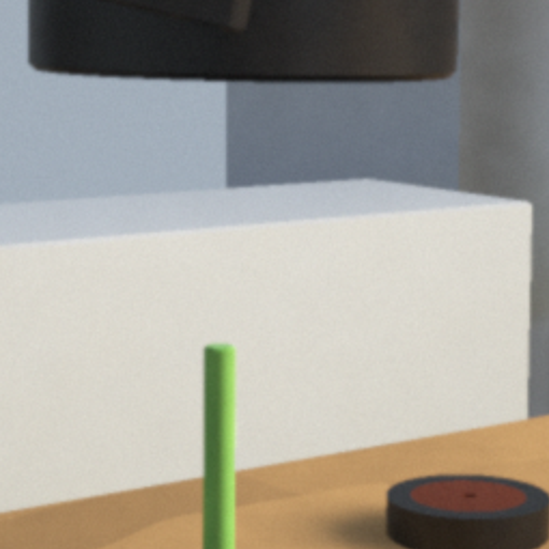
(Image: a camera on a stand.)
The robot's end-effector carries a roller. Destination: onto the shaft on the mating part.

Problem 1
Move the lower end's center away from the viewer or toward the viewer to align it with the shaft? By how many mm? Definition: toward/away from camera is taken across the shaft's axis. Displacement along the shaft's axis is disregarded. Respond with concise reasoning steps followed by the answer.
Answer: Lower end at (243, 72), shaft at (219, 345)
Gap along the axis ≈ 32.9 mm
Pushed straight on, it lands at (241, 360)
Its miss has a component of 14.2 px toward the viewer
Scale that way ≈ 1.67 px/mm
Offset = 14.2 / 1.67 = 8.5 mm
Answer: Away, 8.5 mm

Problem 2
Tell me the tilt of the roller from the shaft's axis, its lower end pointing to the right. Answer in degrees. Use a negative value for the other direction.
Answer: -1

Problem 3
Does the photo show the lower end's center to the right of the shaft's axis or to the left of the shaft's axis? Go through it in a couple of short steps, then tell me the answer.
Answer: Lower end at (243, 72), shaft at (219, 345)
Gap along the axis ≈ 32.9 mm
Pushed straight on, it lands at (241, 360)
Its miss has a component of 22.6 px to the right
Scale that way ≈ 8.58 px/mm
Offset = 22.6 / 8.58 = 2.6 mm
Answer: Right
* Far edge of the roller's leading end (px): (242, 64)
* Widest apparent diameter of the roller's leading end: 429 px
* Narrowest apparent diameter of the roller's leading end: 18 px
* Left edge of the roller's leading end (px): (28, 68)
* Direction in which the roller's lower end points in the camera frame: [-0.02, 0.99, 0.11]
